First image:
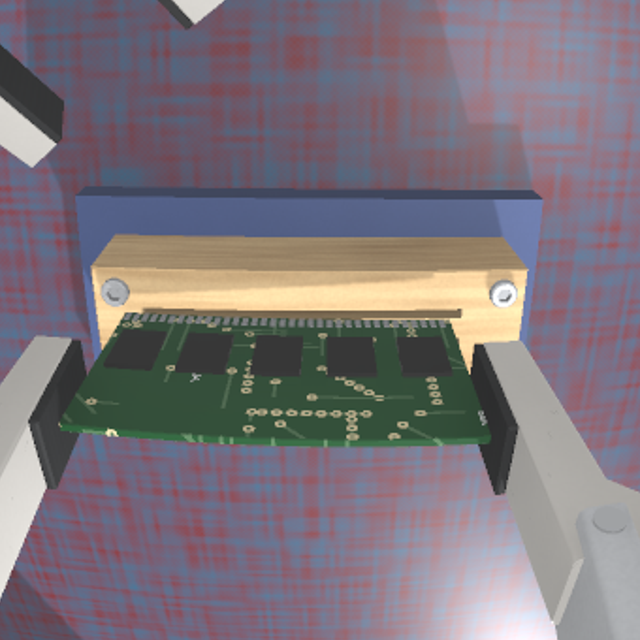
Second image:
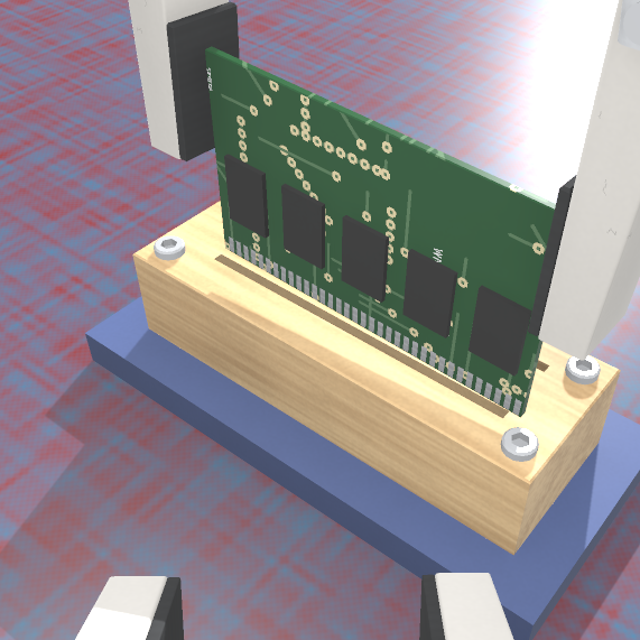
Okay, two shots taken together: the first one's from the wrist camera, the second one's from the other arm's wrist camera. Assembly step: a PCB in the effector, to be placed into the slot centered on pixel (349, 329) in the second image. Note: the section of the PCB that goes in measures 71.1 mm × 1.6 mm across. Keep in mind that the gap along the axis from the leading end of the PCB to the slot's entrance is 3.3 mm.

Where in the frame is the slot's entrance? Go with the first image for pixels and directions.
(301, 315)
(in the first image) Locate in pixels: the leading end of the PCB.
(285, 321)
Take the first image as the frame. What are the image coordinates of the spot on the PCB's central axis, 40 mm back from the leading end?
(271, 429)
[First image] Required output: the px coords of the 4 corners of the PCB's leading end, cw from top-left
(132, 312), (442, 318), (442, 325), (132, 318)
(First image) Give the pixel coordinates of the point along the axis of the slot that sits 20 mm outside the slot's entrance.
(301, 360)
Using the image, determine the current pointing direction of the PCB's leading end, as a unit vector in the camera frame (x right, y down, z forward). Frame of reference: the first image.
[-0.04, -0.24, 0.97]
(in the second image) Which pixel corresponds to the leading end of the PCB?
(363, 324)
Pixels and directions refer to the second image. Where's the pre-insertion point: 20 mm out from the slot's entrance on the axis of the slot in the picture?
(349, 247)
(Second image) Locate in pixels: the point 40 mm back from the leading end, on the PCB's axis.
(371, 143)
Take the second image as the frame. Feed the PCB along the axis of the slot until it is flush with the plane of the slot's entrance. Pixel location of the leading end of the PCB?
(363, 337)
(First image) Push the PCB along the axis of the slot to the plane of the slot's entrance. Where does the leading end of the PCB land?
(285, 314)
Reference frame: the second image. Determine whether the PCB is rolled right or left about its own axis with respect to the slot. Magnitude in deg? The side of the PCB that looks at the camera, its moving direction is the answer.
0.0°
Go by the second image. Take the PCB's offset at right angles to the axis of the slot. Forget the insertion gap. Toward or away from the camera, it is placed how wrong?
Too much toward the camera
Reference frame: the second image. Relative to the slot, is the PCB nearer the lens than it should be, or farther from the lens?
Nearer
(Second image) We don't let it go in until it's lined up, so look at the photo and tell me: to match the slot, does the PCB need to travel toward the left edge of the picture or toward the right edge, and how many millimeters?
Toward the left edge, 2.7 mm
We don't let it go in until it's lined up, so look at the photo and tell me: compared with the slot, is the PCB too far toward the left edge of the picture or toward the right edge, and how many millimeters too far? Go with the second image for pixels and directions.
Toward the right edge, 2.7 mm
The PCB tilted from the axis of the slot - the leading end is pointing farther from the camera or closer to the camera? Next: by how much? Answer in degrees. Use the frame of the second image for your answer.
farther, 1.4°
